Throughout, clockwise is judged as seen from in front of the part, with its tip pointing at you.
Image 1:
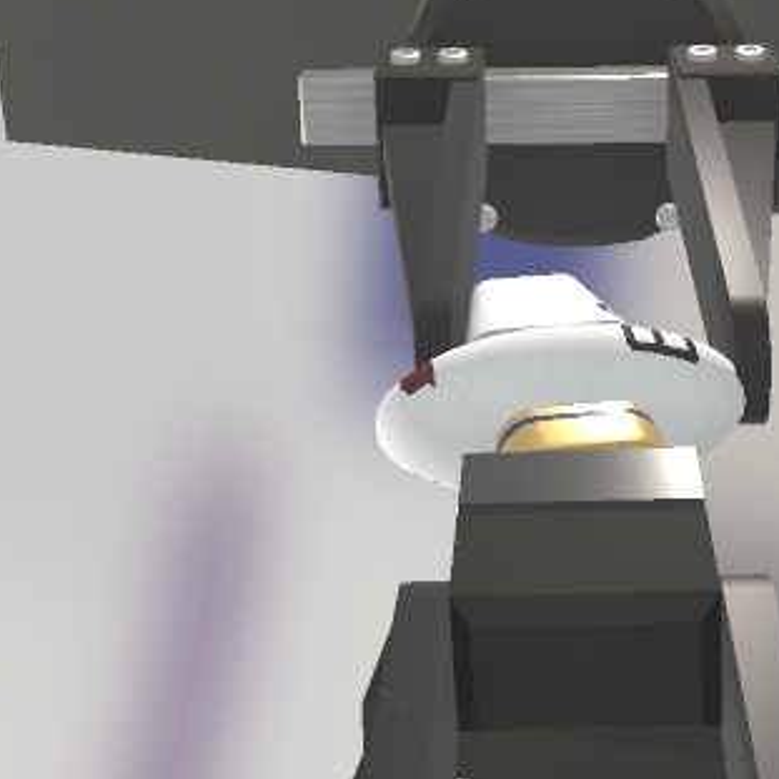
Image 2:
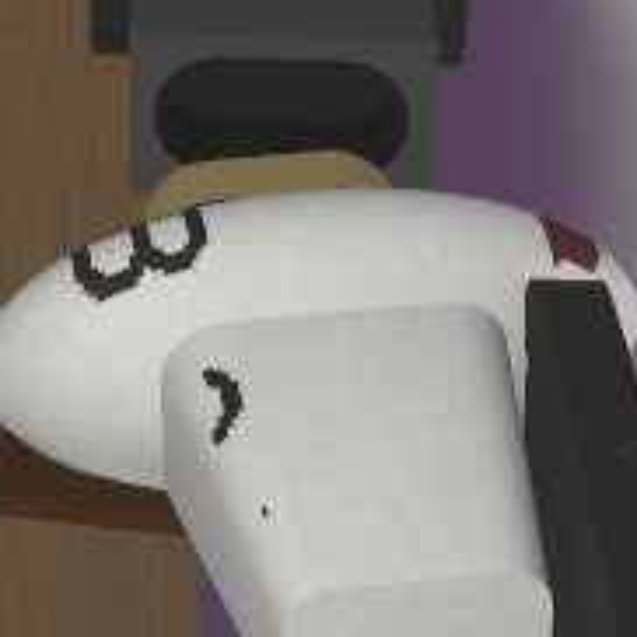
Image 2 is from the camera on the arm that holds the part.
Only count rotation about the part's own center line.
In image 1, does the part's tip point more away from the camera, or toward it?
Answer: toward
